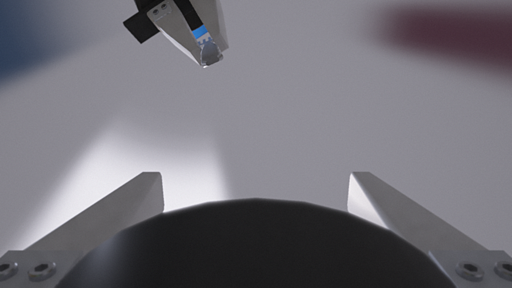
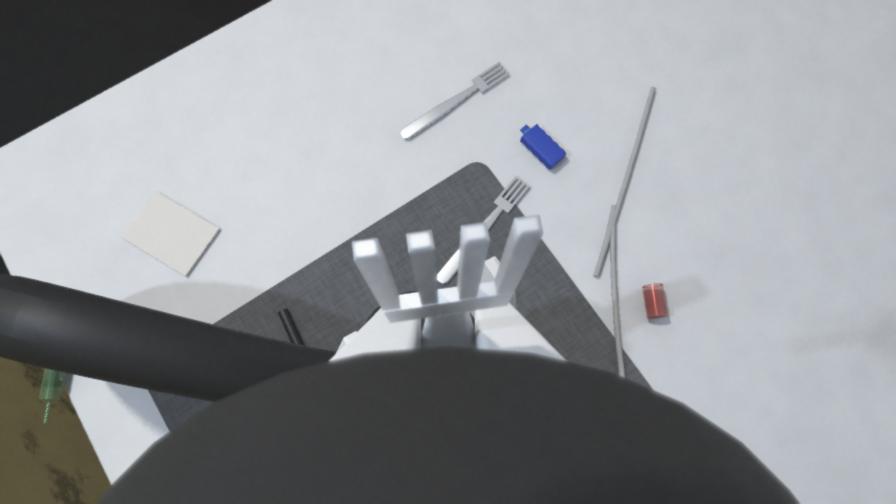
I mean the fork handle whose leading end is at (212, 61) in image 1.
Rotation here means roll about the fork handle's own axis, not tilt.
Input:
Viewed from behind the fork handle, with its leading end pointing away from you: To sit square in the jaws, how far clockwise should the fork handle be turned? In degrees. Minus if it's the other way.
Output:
9
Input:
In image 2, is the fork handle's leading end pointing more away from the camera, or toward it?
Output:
Away
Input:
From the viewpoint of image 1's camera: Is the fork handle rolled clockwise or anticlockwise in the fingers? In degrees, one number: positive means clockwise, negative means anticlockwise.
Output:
9
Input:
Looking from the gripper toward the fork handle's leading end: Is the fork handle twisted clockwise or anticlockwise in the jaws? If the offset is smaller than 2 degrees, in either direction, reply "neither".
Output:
Anticlockwise
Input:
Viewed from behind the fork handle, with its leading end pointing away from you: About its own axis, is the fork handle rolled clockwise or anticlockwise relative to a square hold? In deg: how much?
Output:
9 degrees anticlockwise
